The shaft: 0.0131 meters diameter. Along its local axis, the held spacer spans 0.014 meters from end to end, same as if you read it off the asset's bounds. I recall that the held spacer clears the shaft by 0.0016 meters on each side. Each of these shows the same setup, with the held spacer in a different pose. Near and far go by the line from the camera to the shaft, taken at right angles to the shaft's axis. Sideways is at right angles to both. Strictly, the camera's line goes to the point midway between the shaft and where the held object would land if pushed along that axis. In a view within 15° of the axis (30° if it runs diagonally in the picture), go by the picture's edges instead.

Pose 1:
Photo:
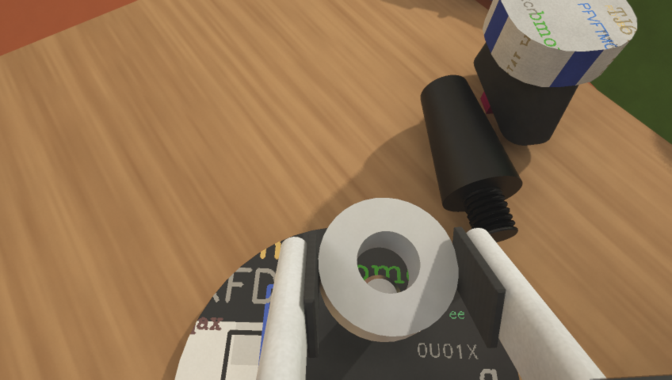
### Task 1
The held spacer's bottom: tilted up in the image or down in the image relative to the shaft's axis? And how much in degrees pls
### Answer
0 deg

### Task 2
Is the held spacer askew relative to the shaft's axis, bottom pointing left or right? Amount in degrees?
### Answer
Left, 2 deg

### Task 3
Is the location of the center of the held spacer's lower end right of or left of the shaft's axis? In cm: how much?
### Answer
0.0 cm
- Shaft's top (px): (380, 296)
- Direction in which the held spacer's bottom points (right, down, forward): [-0.04, 0.47, 0.88]

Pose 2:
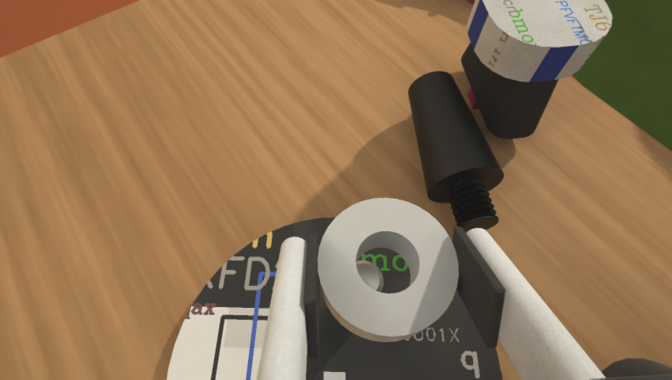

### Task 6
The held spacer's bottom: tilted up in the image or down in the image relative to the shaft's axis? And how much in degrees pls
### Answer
0 deg

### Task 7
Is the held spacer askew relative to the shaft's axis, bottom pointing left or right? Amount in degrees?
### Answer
0 deg

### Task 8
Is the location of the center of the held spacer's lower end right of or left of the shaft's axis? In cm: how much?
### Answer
Right, 0.5 cm
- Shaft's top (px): (362, 279)
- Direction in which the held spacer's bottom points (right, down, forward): [0.00, 0.47, 0.88]

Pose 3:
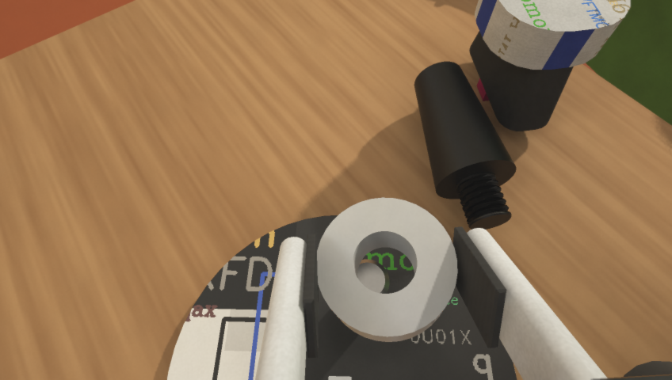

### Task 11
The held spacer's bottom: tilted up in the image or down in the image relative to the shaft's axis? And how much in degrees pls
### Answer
0 deg

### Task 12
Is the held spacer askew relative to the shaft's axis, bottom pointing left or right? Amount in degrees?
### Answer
Right, 6 deg

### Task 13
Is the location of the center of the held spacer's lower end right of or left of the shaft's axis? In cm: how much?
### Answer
Right, 0.5 cm
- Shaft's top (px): (367, 279)
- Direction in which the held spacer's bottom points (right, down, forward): [0.13, 0.46, 0.88]

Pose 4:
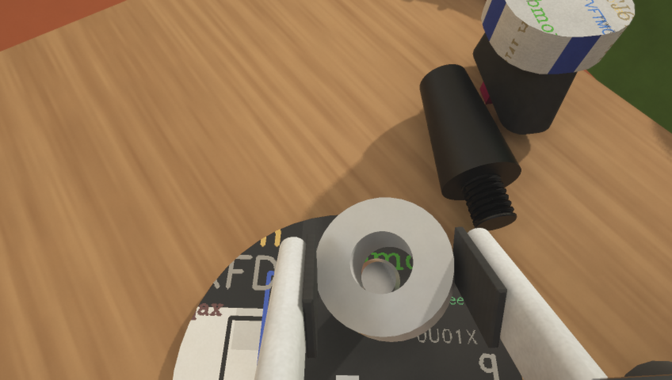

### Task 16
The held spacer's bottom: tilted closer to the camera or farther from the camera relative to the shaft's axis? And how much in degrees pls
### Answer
Farther, 7 deg

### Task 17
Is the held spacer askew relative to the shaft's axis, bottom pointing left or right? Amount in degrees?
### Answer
Right, 13 deg

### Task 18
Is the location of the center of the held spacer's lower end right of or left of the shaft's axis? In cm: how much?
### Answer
Right, 0.2 cm
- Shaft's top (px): (378, 278)
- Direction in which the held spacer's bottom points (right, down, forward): [0.27, 0.45, 0.85]

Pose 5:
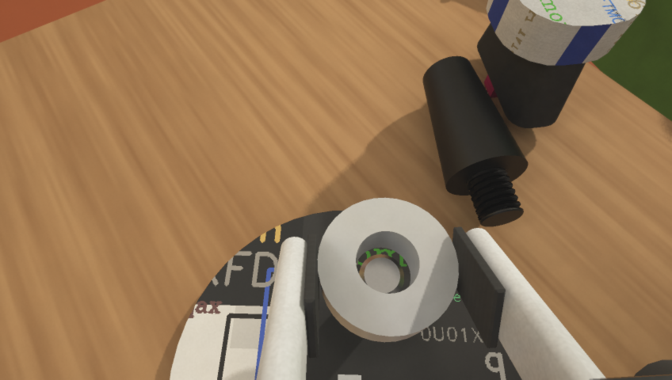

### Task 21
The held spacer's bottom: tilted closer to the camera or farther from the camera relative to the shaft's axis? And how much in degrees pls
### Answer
0 deg

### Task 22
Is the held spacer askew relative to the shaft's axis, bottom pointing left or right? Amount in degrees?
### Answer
0 deg

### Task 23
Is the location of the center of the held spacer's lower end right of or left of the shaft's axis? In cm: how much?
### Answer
0.0 cm
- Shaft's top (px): (382, 274)
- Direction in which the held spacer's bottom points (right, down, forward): [0.00, 0.47, 0.88]

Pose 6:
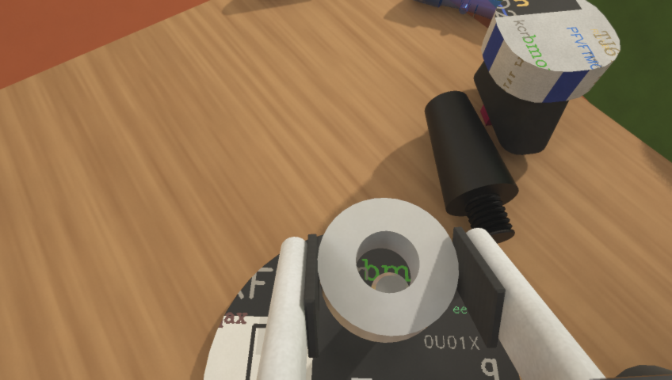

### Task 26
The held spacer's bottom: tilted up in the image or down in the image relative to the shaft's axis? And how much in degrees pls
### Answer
0 deg

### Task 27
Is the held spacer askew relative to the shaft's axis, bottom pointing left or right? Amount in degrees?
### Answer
0 deg

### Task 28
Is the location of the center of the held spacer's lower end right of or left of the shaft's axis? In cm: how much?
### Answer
Left, 0.5 cm
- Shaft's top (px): (391, 290)
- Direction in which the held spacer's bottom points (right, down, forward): [0.00, 0.49, 0.87]

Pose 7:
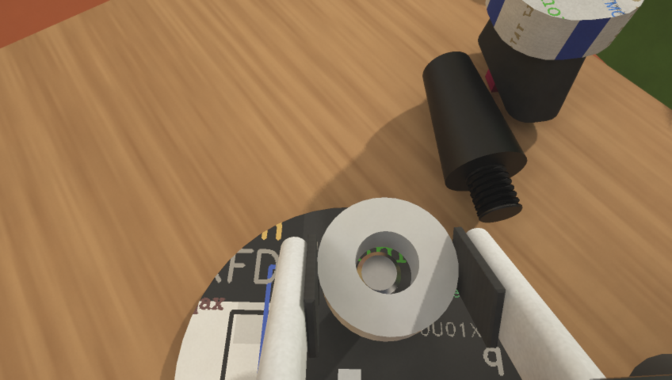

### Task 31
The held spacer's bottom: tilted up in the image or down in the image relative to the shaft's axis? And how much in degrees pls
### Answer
0 deg

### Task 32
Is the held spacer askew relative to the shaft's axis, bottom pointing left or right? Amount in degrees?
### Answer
0 deg

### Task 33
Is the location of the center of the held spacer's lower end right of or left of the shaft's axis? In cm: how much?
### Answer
Right, 0.1 cm
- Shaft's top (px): (379, 272)
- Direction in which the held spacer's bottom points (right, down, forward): [0.03, 0.46, 0.89]

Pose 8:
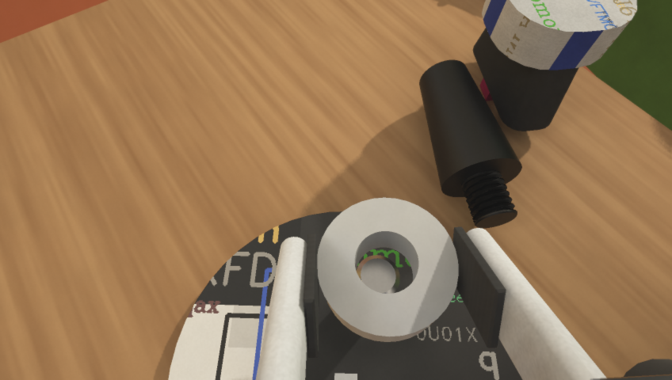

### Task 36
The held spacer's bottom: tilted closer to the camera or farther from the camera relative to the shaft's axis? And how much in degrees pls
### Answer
Farther, 2 deg

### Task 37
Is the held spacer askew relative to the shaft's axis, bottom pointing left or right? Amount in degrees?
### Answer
Right, 4 deg

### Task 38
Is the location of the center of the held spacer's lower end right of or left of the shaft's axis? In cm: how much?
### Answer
Right, 0.1 cm
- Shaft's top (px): (378, 275)
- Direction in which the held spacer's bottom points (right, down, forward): [0.07, 0.47, 0.88]
